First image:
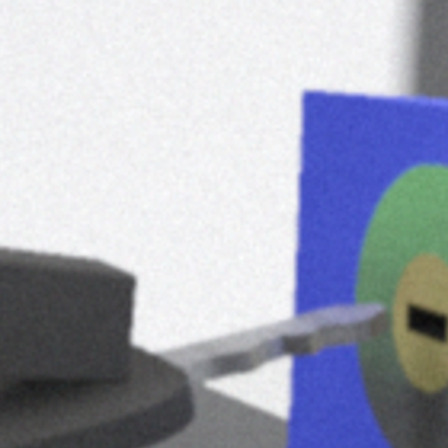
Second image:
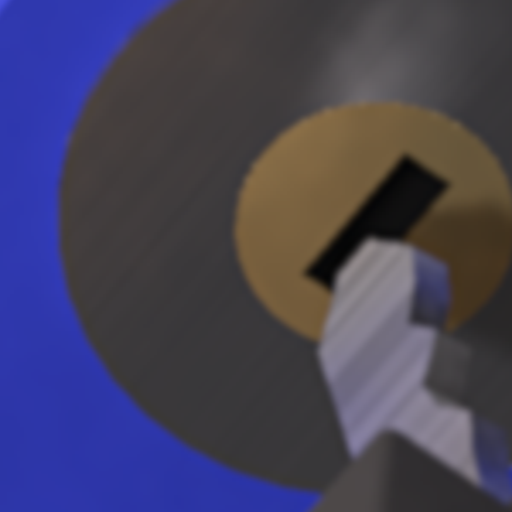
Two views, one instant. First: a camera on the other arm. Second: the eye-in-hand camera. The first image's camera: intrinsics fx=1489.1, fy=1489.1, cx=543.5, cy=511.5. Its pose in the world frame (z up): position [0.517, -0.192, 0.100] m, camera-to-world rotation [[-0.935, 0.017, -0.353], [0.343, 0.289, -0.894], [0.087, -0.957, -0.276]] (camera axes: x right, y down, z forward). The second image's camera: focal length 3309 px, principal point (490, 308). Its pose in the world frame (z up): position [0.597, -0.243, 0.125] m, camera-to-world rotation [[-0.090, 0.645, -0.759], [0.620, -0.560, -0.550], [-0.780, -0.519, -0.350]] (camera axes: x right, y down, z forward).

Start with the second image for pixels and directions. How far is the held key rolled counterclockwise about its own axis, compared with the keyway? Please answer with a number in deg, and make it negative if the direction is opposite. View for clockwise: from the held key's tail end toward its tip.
0
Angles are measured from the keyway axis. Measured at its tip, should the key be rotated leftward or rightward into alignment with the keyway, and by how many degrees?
Rightward, 9°
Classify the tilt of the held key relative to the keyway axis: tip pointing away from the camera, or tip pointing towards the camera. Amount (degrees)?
9° towards
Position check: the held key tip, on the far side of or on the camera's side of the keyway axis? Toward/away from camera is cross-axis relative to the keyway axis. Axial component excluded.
camera's side
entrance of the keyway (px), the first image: (427, 323)
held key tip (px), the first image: (382, 316)
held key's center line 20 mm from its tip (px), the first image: (183, 368)
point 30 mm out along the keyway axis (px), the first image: (124, 329)
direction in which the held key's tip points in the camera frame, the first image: [0.82, -0.30, 0.49]
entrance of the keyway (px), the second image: (376, 228)
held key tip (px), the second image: (371, 266)
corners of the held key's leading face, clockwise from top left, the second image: (368, 240), (403, 259), (374, 292), (339, 274)
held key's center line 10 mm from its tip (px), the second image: (419, 400)
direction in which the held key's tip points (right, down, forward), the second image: [-0.24, -0.59, 0.77]
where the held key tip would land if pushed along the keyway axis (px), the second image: (367, 214)
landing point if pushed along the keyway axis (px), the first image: (430, 315)
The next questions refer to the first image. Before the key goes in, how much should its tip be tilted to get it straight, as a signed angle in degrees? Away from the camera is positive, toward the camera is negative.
+3°
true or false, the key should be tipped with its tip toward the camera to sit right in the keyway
false
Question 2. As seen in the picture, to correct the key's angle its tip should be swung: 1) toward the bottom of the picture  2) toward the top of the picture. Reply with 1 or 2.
1
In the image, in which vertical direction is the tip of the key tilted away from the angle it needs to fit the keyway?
Up
